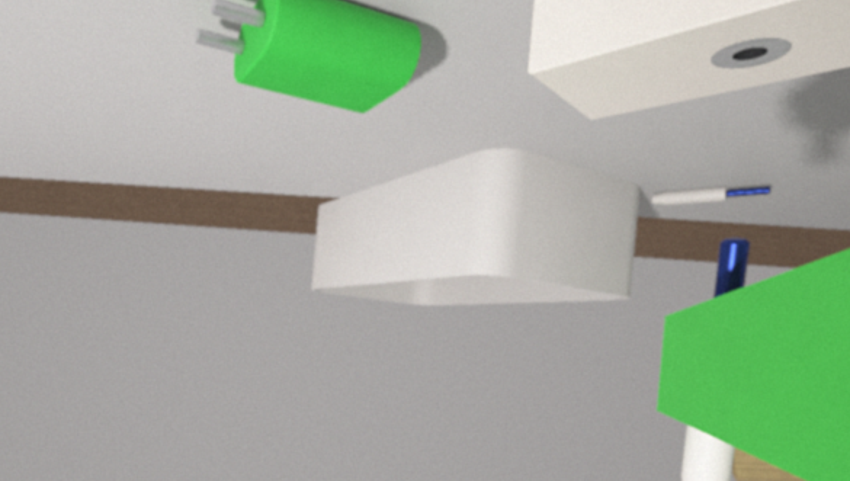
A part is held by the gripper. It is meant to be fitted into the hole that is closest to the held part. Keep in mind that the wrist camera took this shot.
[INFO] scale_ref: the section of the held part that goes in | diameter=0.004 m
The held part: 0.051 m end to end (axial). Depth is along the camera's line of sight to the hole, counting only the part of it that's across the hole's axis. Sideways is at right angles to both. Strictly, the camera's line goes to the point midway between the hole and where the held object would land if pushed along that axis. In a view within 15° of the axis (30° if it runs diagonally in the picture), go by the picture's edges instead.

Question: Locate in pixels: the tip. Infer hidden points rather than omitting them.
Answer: (735, 238)

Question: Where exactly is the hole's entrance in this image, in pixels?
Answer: (749, 53)

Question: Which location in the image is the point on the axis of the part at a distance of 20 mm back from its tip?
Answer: (720, 355)

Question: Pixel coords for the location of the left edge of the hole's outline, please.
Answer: (732, 56)

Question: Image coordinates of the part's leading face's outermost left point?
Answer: (724, 238)

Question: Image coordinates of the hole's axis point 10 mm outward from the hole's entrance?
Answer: (744, 114)

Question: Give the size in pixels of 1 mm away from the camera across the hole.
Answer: 2.6

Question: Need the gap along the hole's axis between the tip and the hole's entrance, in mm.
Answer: 30.6

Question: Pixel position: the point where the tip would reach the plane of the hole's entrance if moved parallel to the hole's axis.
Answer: (751, 53)

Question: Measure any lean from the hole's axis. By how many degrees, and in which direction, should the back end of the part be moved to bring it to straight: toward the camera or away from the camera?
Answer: 18°, toward the camera

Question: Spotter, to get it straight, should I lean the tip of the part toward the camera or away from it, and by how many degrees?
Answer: Away from the camera, 18°

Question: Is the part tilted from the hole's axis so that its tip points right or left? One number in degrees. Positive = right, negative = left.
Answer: 2

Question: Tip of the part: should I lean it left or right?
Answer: Left.
